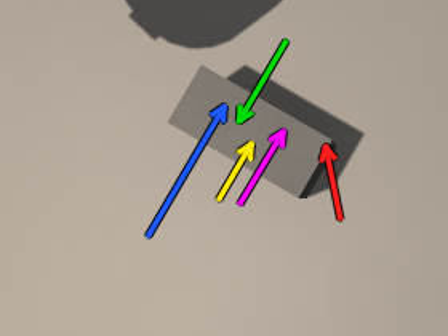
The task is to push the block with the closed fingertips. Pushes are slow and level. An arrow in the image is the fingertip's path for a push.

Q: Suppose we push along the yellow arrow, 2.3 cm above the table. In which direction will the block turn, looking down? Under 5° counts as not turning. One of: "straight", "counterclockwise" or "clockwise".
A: straight
